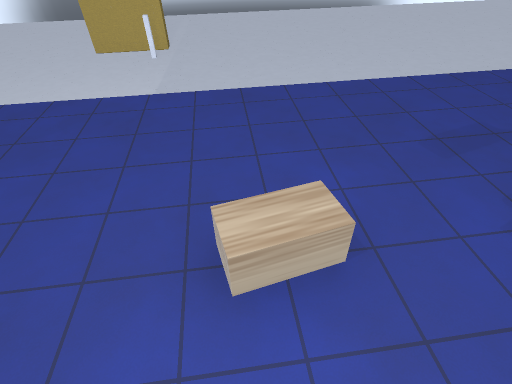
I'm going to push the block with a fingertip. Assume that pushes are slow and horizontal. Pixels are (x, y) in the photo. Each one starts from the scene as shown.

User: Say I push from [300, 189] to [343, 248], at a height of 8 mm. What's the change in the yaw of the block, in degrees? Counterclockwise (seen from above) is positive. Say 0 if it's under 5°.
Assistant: -49

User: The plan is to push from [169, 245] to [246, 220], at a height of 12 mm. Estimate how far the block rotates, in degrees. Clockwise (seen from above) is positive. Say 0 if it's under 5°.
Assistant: 14
